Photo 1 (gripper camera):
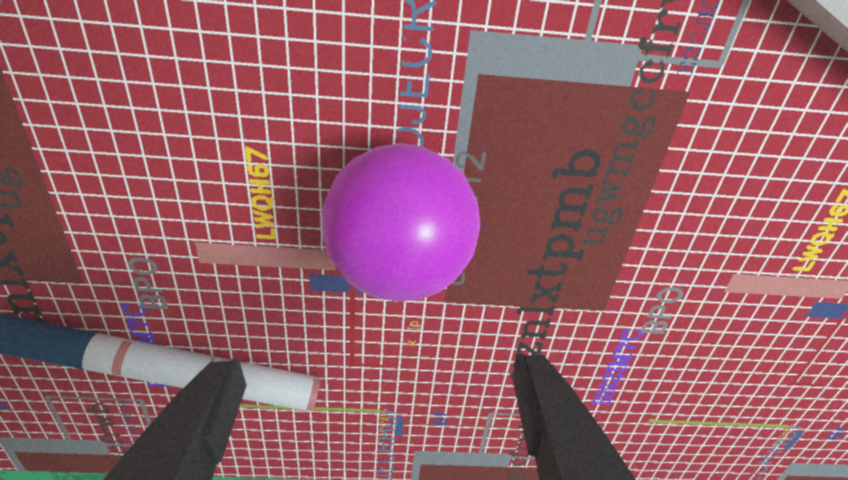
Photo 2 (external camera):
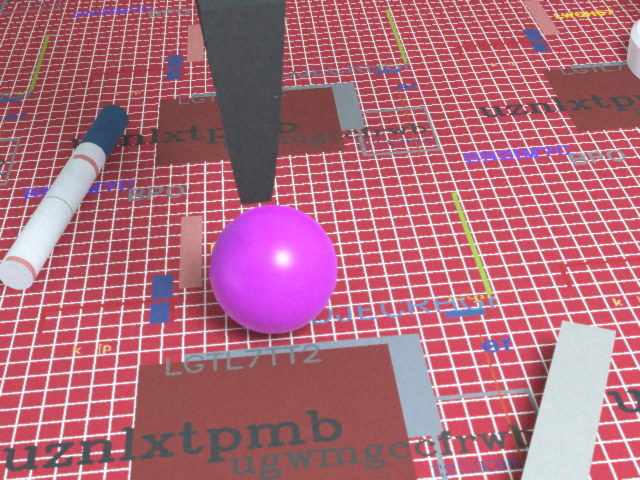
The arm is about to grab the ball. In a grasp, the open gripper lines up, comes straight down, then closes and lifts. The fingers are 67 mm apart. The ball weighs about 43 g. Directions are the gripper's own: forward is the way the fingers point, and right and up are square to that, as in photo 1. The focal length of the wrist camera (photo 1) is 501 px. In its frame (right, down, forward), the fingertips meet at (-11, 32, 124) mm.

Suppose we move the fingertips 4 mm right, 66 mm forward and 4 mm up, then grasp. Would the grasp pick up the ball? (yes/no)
yes

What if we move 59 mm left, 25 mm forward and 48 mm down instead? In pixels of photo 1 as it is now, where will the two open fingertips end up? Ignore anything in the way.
(118, 413) and (316, 409)
